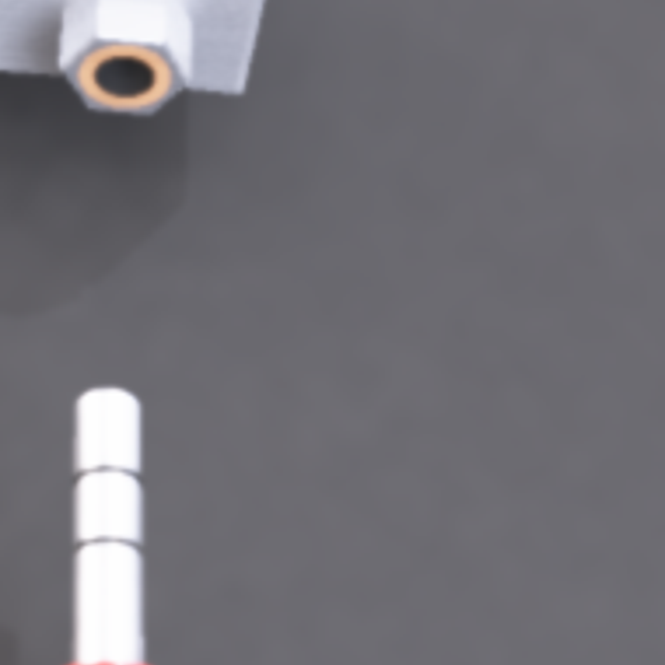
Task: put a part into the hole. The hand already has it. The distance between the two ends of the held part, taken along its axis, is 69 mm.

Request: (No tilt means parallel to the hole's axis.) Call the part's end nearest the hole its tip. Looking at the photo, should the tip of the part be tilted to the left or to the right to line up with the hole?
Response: To the right.

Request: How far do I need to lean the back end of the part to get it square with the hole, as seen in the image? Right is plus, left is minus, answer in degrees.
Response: -3°

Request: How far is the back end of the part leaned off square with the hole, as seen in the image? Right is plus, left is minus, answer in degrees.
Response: 3°
